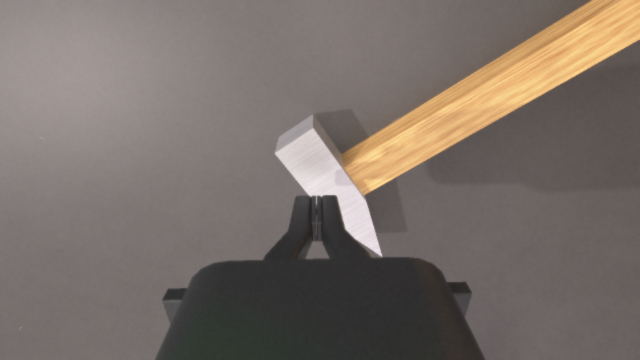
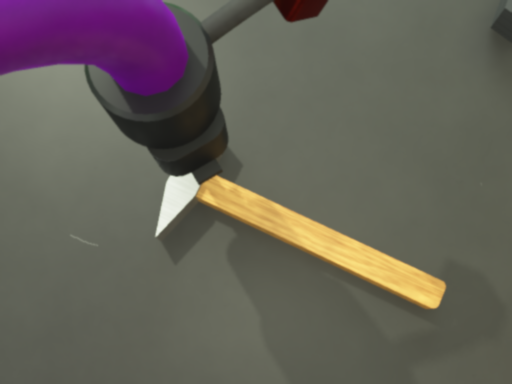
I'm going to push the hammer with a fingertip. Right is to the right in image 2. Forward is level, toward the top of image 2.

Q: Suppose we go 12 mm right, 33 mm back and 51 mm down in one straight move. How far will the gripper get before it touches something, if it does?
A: About 32 mm
